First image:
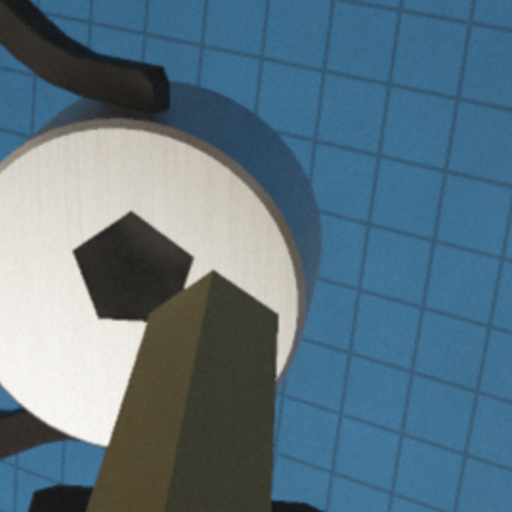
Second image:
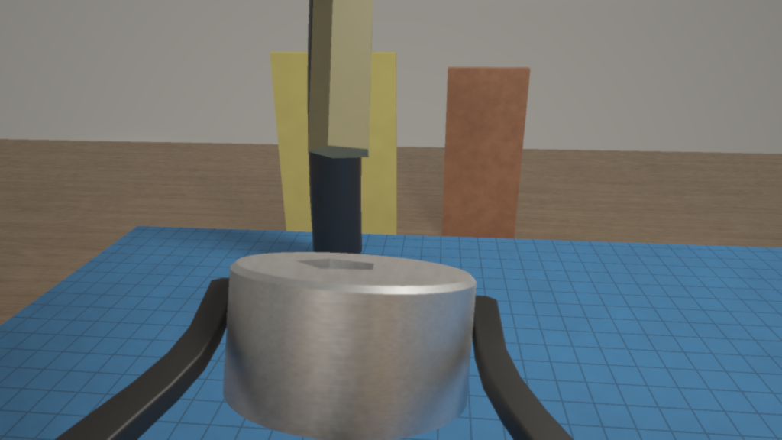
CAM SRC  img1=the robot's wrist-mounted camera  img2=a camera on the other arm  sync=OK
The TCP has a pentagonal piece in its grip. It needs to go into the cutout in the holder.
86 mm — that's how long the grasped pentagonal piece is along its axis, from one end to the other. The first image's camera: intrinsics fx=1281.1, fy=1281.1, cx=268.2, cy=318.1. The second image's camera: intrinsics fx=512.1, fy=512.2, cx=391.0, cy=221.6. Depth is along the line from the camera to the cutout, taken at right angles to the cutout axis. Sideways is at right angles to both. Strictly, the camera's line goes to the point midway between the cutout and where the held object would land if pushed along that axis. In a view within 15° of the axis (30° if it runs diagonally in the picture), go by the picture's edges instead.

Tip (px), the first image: (214, 333)
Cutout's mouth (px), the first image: (133, 272)
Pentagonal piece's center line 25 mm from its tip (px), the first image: (202, 404)
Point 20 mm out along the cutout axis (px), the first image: (104, 317)
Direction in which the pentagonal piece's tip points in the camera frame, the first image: [0.02, -0.35, 0.94]
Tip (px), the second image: (341, 152)
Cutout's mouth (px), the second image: (338, 264)
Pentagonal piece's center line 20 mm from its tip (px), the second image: (343, 85)
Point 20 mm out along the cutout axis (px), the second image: (343, 186)
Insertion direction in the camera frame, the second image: [-0.07, 1.00, 0.04]
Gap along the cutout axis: 30.5 mm
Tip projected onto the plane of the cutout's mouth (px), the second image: (334, 255)
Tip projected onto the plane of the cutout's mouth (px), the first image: (245, 261)
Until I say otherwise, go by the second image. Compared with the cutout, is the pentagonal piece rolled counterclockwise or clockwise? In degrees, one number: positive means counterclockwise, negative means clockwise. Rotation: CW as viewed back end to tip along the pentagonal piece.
1
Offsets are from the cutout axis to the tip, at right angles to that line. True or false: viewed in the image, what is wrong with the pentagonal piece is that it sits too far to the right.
False
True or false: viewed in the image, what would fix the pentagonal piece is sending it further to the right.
True
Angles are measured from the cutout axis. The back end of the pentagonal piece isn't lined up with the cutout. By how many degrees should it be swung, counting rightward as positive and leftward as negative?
+2°
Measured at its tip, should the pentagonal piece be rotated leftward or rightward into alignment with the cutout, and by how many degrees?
Leftward, 2°
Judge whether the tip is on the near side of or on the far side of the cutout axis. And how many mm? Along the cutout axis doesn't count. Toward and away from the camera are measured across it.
19.3 mm to the far side
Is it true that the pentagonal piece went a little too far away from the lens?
Yes
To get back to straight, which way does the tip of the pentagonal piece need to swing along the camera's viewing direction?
Away from the camera
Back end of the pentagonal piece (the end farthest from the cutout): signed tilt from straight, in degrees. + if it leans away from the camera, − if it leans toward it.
6°
